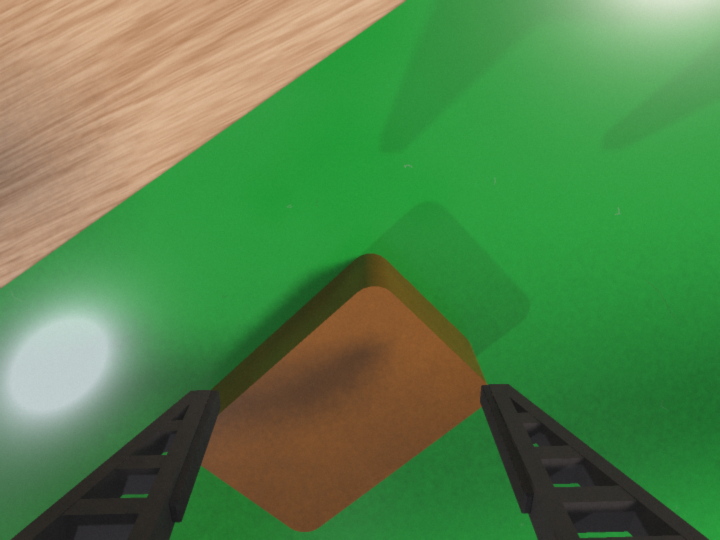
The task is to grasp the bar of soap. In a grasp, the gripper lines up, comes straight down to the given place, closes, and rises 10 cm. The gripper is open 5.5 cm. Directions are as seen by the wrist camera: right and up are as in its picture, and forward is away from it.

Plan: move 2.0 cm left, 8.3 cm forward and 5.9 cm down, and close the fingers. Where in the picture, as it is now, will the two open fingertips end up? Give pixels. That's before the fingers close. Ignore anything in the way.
(226, 503) and (376, 499)

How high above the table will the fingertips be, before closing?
0.7 cm

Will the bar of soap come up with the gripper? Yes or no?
No

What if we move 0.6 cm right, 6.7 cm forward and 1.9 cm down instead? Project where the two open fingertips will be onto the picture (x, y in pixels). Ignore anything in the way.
(289, 407) and (452, 403)

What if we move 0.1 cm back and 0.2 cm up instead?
(218, 390) and (481, 384)

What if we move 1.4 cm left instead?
(154, 398) and (415, 392)

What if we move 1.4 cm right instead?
(287, 398) and (546, 392)

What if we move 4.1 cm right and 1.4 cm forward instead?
(407, 383) and (636, 379)

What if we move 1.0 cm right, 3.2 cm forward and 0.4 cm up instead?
(289, 355) and (491, 352)
